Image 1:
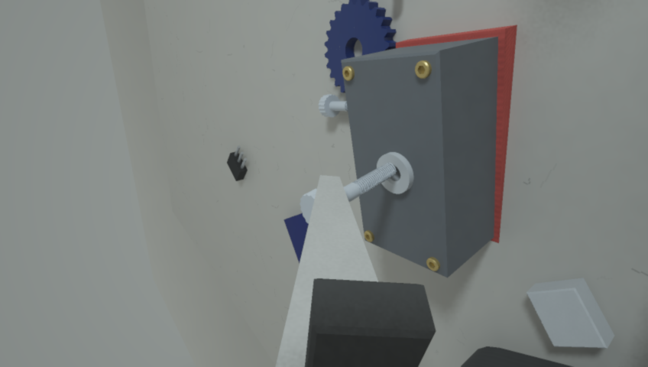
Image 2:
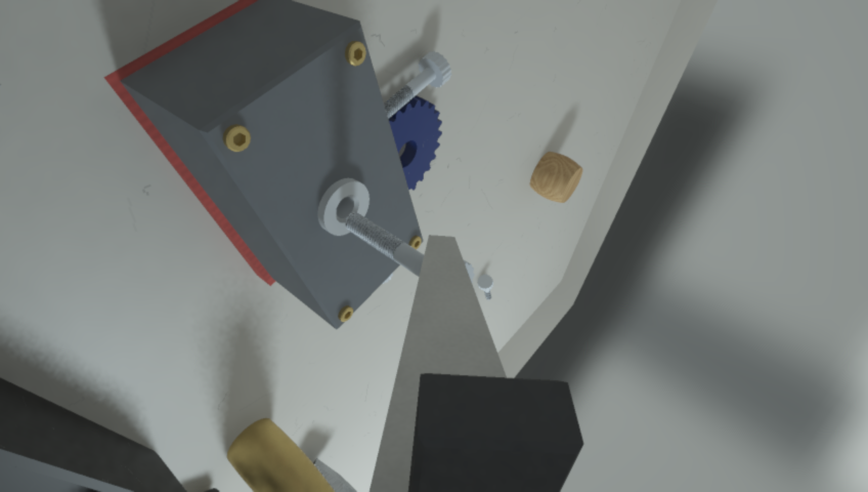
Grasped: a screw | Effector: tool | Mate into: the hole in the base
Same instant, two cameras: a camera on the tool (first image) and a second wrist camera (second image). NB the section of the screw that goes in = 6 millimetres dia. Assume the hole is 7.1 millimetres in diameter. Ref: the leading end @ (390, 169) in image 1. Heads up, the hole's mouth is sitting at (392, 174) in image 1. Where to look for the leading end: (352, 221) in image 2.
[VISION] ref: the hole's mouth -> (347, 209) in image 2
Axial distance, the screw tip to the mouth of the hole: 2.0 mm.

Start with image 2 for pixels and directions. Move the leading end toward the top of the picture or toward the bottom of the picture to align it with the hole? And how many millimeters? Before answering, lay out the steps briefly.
Leading end at (352, 221), hole at (347, 209)
Gap along the axis ≈ 2.0 mm
Pushed straight in, it lands at (348, 218)
Its miss has a component of 7.7 px toward the bottom of the picture
Scale that way ≈ 3.34 px/mm
Offset = 7.7 / 3.34 = 2.3 mm
=> up, 2.3 mm
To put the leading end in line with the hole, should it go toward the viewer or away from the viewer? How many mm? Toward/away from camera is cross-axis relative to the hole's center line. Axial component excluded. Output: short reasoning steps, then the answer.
Image 2: leading end at (352, 221), hole at (347, 209)
Image 1: leading end at (390, 169), hole at (392, 174)
Let g be the gap along the axis, d the offset away from image 2's camera, and s the offset downward in image 2
s ≈ 2.3 mm
In image 2 it looks 3.0 mm out along the axis: 0.76 g + 0.65 d - 0.01 s = 3.0
In image 1 it looks -2.1 mm across the axis (down is positive): -0.99 d + 0.12 s = -2.1
Solving: g = 1.9 mm, d = 2.4 mm
=> toward, 2.4 mm
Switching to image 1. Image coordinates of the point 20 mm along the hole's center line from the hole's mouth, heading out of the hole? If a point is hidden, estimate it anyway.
(357, 191)
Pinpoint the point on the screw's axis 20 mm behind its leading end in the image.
(356, 188)
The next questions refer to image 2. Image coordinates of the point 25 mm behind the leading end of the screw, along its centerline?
(410, 258)
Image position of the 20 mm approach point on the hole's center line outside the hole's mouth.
(395, 237)
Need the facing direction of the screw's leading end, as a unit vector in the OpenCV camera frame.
[-0.73, -0.43, 0.53]
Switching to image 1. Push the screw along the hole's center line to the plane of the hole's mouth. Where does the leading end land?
(393, 167)
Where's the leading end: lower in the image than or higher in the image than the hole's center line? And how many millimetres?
higher, 2.2 mm
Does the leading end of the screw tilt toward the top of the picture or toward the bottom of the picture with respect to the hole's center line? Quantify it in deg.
up, 3 deg
